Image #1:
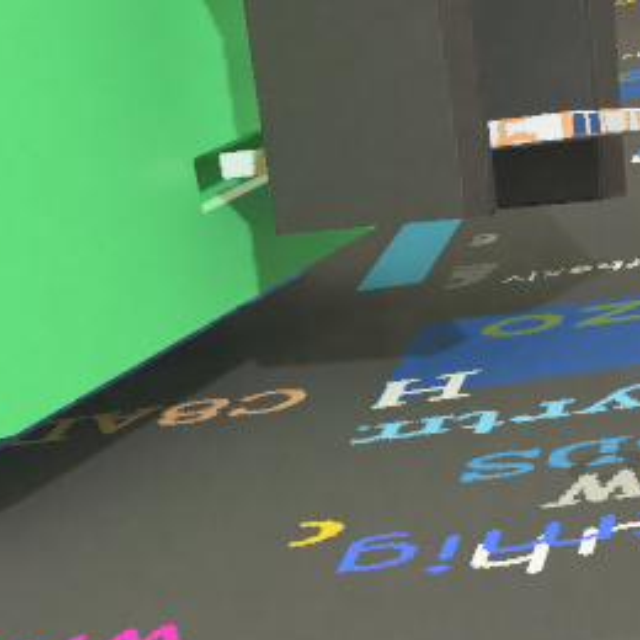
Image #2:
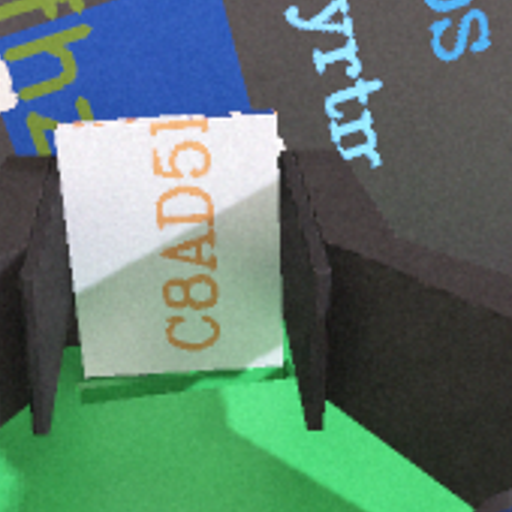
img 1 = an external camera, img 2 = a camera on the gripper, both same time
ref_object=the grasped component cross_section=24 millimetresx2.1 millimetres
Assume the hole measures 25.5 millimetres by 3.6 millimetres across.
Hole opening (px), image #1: (259, 156)
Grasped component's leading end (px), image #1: (275, 162)
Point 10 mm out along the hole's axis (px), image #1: (362, 145)
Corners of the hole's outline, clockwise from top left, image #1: (196, 164), (311, 111), (317, 149), (204, 205)
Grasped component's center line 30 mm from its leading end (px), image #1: (592, 124)
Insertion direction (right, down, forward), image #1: [-0.94, 0.04, 0.34]
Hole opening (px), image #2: (185, 380)
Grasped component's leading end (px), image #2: (183, 368)
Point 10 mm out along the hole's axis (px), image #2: (182, 308)
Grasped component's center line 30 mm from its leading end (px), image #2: (166, 136)
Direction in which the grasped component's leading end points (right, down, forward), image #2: [0.08, 0.90, 0.43]
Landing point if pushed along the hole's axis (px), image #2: (184, 377)
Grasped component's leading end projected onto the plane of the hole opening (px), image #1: (261, 163)
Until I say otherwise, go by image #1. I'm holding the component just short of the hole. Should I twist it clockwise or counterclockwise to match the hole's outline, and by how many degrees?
Counterclockwise, 9 degrees.
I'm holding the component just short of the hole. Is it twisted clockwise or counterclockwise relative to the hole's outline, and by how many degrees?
Clockwise, 9 degrees.
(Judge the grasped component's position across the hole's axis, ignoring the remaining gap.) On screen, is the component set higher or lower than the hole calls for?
lower
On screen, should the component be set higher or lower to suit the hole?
higher
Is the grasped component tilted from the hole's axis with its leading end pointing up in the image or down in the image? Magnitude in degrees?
Down, 1 degree
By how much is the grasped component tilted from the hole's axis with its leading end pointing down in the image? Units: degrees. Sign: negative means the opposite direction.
1
